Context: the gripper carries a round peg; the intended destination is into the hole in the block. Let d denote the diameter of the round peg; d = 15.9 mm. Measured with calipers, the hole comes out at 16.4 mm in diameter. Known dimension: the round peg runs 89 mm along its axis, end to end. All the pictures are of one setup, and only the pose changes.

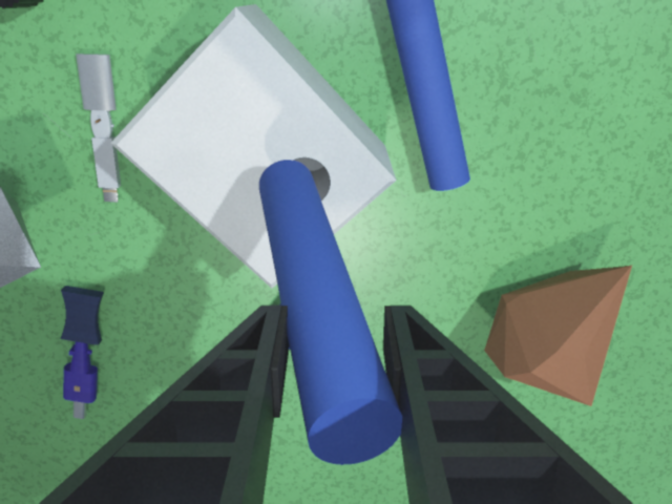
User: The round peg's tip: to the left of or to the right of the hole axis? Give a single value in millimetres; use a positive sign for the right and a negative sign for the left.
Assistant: -5.4
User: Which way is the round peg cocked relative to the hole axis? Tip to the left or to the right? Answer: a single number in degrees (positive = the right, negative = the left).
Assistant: -13
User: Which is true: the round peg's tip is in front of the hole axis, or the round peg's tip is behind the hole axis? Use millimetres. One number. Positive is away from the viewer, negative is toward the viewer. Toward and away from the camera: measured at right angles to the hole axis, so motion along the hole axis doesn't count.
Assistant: -3.4
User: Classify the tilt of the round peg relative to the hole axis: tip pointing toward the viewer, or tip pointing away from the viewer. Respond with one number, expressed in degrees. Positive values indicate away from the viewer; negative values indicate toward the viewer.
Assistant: -7
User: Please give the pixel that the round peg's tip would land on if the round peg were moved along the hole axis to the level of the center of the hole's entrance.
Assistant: (290, 168)
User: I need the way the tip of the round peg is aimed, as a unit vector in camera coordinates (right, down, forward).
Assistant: [-0.20, -0.54, 0.82]

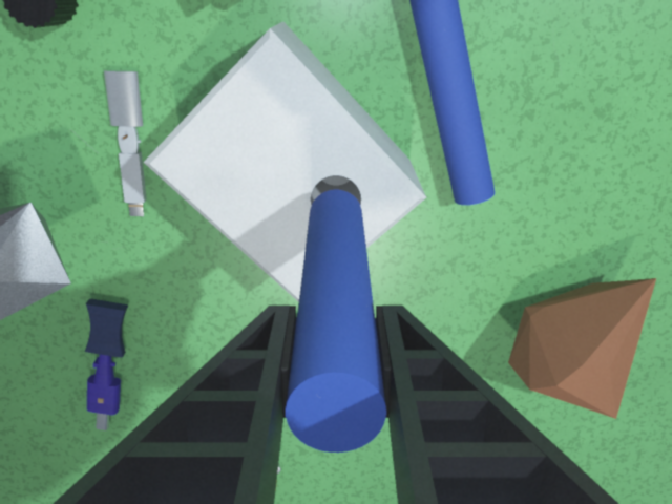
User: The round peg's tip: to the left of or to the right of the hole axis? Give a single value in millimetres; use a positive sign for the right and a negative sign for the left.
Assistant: 0.0
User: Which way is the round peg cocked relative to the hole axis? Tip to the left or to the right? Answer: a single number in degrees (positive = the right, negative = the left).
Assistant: 0
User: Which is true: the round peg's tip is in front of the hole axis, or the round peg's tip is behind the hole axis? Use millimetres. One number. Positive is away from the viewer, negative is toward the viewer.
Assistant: 0.0
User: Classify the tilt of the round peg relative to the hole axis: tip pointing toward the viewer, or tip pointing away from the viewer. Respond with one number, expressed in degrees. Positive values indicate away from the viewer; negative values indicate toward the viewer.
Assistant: 0
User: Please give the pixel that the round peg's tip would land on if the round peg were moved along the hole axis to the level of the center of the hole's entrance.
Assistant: (335, 200)
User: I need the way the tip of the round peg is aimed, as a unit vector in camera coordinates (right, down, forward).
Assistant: [0.00, -0.41, 0.91]

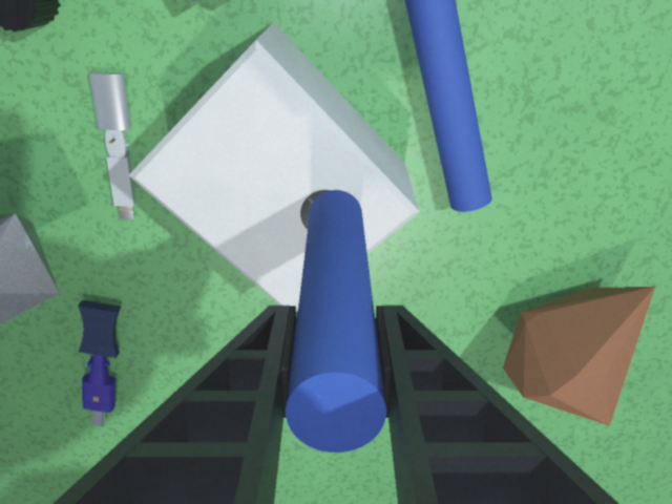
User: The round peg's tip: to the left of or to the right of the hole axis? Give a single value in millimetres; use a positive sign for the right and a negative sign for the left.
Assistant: +2.9
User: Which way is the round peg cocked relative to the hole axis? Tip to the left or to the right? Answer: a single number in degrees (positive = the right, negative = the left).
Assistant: 0
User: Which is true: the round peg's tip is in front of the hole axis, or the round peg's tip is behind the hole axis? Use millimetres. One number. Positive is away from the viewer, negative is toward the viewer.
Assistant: -3.1
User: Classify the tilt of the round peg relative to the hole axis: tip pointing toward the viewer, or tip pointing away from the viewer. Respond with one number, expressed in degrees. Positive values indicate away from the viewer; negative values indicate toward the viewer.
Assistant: +3
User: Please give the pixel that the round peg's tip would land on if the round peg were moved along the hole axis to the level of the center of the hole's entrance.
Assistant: (336, 205)
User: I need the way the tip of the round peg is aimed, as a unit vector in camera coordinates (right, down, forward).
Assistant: [0.00, -0.41, 0.91]

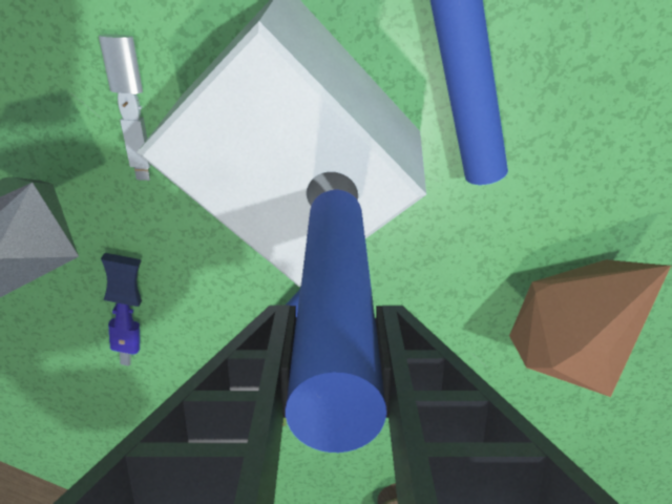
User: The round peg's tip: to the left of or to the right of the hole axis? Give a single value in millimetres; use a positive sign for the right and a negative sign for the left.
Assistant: +2.0
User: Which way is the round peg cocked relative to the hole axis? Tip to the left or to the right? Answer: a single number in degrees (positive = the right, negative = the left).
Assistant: -3
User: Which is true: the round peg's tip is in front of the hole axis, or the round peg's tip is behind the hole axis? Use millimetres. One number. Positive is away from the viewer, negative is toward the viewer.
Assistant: +0.7
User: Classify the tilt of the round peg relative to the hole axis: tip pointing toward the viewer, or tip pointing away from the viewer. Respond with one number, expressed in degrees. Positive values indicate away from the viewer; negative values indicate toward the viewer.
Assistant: +12
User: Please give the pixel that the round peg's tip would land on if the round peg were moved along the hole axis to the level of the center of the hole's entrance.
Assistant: (338, 197)
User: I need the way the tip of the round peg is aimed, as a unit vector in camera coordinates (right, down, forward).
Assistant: [0.00, -0.41, 0.91]

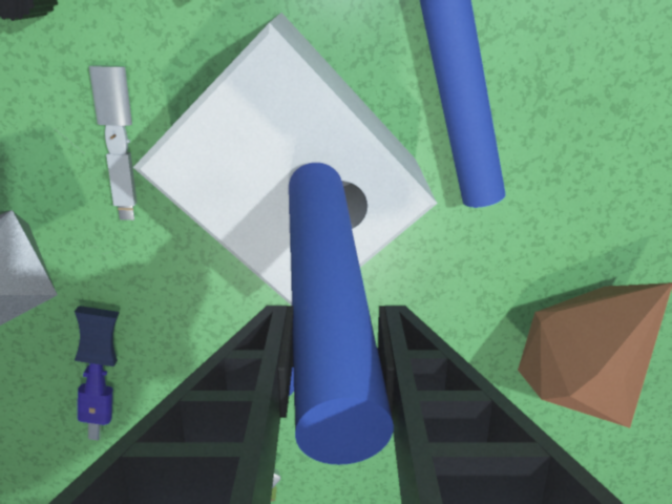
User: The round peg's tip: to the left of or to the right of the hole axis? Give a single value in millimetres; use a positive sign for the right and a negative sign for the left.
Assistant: -7.3
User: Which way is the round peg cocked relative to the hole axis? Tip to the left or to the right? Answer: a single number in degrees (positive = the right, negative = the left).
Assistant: -4
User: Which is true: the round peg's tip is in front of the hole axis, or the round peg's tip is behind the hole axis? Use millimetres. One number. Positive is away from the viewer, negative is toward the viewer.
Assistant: -6.9
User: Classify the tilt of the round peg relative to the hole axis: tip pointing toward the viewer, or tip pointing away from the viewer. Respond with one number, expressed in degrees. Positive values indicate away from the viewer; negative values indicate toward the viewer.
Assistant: -7
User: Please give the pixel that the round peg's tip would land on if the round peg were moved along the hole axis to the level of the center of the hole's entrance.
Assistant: (315, 184)
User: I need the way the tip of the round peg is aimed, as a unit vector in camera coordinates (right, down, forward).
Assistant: [-0.08, -0.53, 0.84]
